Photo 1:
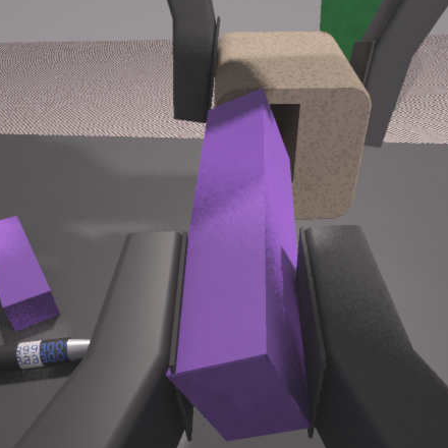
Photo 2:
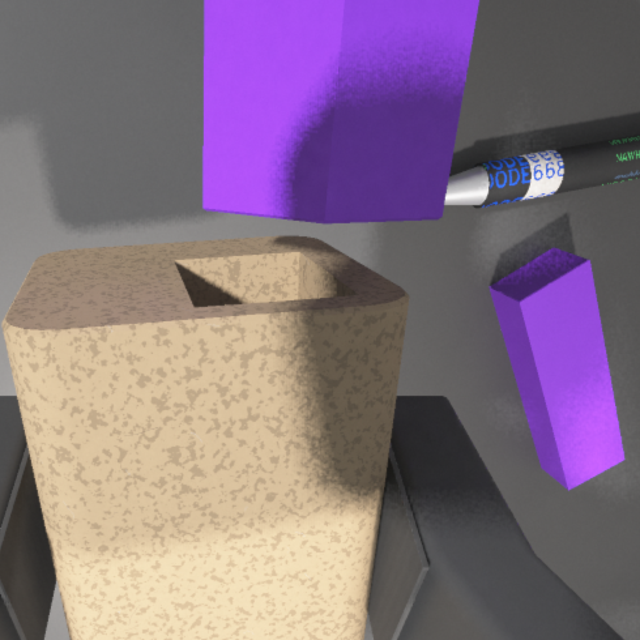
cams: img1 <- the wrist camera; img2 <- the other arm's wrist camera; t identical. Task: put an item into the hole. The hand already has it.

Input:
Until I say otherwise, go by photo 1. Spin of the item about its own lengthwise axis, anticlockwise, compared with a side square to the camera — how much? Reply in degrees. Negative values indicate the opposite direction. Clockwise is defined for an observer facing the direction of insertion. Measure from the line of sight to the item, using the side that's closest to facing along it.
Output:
23
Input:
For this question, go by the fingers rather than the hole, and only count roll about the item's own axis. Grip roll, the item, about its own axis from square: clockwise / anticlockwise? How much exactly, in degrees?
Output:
anticlockwise, 21 degrees
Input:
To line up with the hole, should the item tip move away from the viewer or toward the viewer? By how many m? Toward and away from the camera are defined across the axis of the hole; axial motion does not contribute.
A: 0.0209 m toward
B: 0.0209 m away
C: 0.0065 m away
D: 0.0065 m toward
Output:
C
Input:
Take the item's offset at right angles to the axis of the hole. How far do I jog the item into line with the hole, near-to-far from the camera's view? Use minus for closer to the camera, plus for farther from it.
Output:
+6.5 mm
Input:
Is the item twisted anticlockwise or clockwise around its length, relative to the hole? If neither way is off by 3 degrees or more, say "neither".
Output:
anticlockwise
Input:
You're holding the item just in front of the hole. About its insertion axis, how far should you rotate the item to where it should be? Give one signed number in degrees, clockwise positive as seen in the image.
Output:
+23°
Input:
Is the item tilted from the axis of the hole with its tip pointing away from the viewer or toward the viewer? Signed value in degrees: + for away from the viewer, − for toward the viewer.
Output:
-3
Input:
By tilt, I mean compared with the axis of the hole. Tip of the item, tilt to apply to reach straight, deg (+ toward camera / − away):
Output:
-3°
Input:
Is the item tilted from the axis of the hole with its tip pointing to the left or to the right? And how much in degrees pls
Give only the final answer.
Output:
right, 4 degrees
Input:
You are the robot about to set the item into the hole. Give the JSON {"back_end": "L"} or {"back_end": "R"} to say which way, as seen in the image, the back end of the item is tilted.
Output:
{"back_end": "L"}
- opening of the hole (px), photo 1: (266, 146)
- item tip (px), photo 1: (250, 135)
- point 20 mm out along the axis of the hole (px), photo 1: (272, 185)
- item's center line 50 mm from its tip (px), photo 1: (246, 283)
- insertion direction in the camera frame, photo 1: [-0.02, -0.69, 0.72]
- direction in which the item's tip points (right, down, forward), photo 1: [0.04, -0.74, 0.67]
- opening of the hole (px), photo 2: (254, 275)
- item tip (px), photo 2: (313, 214)
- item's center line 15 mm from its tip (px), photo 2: (329, 21)
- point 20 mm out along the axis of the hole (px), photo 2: (255, 51)
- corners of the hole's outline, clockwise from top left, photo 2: (173, 260), (299, 251), (359, 295), (194, 307)
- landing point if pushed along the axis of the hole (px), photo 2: (310, 285)
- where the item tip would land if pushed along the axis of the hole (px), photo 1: (249, 123)
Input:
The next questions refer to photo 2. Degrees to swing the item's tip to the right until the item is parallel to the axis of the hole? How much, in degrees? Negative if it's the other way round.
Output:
2
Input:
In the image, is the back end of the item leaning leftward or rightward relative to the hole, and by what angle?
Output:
Rightward, 2°
